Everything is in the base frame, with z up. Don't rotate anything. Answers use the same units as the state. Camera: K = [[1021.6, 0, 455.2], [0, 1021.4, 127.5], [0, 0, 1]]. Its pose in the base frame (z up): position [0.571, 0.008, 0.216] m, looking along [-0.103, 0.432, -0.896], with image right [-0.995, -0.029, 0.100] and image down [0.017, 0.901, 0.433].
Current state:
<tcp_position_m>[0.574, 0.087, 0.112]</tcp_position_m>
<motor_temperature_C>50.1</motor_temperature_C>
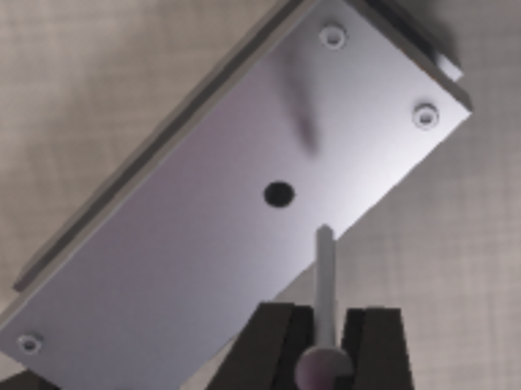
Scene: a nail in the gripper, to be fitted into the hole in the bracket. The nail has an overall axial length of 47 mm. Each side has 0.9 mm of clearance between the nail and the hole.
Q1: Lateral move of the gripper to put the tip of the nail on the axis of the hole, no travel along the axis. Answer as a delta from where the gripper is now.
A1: [0.007, 0.000, 0.000]
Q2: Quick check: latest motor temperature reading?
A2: 50.1 C
